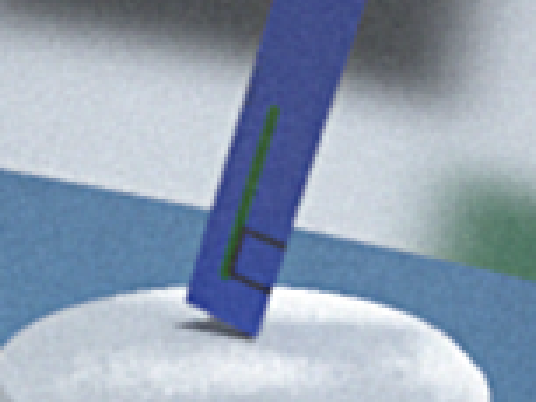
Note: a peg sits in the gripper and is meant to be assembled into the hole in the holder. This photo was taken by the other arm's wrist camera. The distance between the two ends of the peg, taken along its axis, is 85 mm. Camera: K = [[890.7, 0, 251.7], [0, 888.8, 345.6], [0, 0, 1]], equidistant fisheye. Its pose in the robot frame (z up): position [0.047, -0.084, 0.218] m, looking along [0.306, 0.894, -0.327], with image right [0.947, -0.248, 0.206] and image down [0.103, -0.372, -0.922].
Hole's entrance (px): (224, 324)
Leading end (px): (233, 316)
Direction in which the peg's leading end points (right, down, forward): [-0.29, 0.90, 0.33]
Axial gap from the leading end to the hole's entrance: 1.5 mm
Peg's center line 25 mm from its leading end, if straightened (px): (235, 35)
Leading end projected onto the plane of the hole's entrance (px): (233, 332)
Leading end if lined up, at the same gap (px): (224, 309)
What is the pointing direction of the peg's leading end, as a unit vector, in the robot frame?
[-0.08, 0.03, -1.00]
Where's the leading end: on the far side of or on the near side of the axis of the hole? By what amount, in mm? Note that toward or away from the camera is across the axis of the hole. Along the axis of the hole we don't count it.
Near side, 2.2 mm
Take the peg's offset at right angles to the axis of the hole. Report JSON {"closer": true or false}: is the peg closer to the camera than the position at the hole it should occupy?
{"closer": true}
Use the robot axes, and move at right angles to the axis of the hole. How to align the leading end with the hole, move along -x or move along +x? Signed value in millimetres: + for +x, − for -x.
-0.3
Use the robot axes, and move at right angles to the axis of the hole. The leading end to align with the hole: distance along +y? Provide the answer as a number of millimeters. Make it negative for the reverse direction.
2.3
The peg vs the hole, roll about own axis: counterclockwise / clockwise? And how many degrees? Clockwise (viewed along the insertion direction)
Clockwise, 1°
